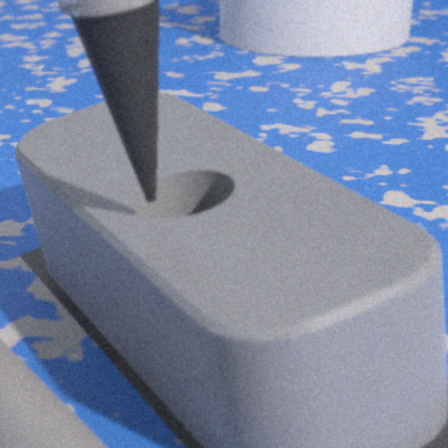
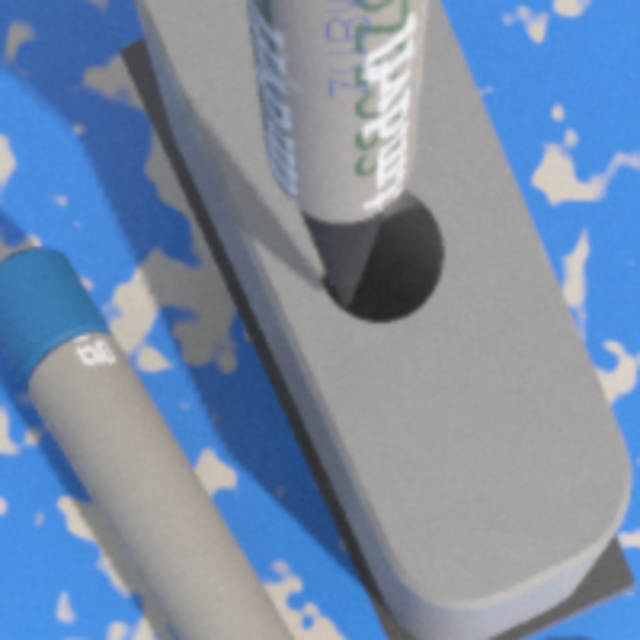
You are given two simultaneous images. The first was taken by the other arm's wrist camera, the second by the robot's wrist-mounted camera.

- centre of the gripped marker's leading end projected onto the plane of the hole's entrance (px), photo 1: (155, 218)
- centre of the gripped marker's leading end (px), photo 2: (344, 300)
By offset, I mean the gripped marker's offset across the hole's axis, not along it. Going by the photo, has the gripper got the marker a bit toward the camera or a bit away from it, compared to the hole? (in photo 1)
A bit toward the camera, 5.5 mm.
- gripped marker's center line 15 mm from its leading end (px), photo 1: (130, 86)
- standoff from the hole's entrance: 2.6 mm
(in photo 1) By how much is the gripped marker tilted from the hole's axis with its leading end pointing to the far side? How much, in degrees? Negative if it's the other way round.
+0.5
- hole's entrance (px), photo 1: (183, 193)
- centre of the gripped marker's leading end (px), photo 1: (151, 200)
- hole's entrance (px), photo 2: (379, 254)
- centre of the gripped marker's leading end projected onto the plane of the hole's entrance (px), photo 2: (345, 312)
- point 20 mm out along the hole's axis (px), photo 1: (154, 45)
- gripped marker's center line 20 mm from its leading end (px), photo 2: (341, 182)
